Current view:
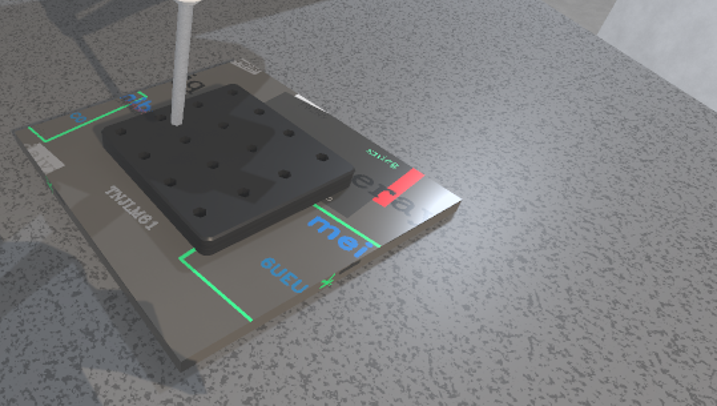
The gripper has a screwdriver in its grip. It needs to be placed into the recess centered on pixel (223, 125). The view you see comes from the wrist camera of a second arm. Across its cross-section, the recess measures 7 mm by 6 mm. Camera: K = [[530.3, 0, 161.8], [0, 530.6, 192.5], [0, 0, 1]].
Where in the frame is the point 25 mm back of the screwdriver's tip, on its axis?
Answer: (179, 79)
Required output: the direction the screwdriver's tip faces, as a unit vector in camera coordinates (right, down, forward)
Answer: [-0.04, 0.69, 0.72]
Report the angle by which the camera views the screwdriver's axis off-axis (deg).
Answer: 51
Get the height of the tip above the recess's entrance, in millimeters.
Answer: 16.7
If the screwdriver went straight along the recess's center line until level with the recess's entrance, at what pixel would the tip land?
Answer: (175, 150)
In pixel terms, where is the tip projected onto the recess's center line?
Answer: (226, 98)
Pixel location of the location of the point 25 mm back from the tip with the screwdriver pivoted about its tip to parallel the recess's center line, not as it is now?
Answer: (177, 76)
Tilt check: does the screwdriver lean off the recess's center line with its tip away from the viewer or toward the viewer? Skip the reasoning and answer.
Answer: Away
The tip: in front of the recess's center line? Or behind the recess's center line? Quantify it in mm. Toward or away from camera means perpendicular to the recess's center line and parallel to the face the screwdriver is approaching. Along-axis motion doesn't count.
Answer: 24.1 mm in front
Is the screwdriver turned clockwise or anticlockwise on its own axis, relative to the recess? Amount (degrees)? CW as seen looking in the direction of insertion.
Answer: Can't tell exactly from this view: probably between 6° clockwise and 42° anticlockwise. I'd look again from closer, or from another side.
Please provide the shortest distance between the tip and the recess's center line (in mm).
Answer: 34.1
